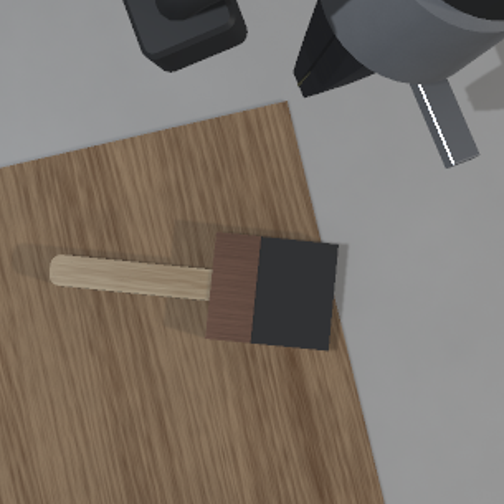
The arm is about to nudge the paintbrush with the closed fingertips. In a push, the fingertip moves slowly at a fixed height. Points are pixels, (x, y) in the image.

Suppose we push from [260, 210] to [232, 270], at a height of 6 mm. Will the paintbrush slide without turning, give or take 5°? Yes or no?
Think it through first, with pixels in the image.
In the image, it goes mostly down.
The center of mass is at [225, 287].
The push's line passes through the center of mass.
Pushing down, through the center of mass, slides it with almost no turn.
Answer: Yes
